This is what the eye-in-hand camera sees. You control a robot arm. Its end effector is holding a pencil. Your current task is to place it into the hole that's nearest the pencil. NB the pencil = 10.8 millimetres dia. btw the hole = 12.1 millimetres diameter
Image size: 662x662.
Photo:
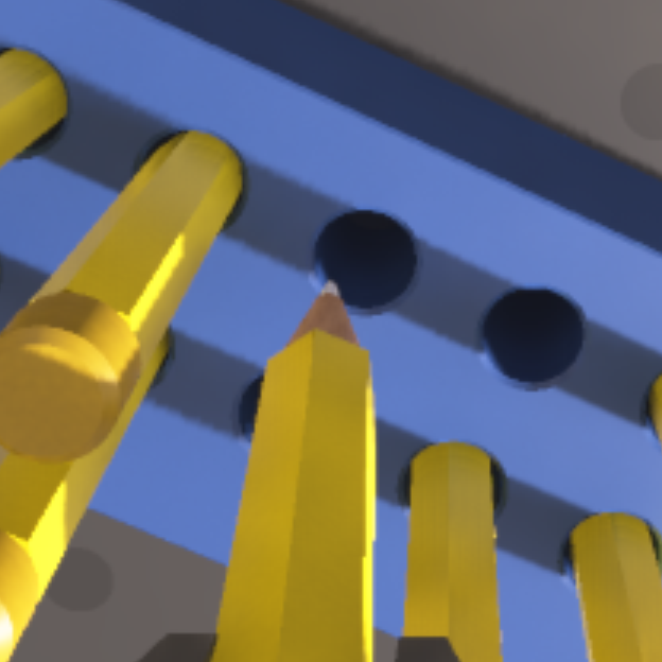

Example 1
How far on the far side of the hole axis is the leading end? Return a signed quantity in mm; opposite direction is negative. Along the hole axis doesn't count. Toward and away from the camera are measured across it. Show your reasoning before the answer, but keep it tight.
Leading end at [330, 286], hole at [364, 261]
Gap along the axis ≈ 7.6 mm
Pushed straight in, it lands at [335, 264]
Its miss has a component of 8.5 px away from the camera
Scale that way ≈ 8.2 px/mm
Offset = 8.5 / 8.2 = 1.0 mm
=> 1.0
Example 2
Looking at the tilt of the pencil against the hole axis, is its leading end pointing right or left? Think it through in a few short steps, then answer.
Leading end at [330, 286]
50 mm back along its center line: [307, 521]
If it were straight, that would be at [275, 510]
The difference has a component of 34.4 px right
At about 13.25 px/mm, that's 34.4 / 13.25 = 2.6 mm
Its back end leans asin(2.6 / 50) = 3° that way, so its leading end points left
=> Left
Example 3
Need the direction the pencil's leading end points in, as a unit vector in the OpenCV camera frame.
[-0.05, -0.27, 0.96]
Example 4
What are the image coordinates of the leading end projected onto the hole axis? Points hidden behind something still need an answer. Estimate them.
[360, 283]
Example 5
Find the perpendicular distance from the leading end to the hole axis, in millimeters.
3.3 mm
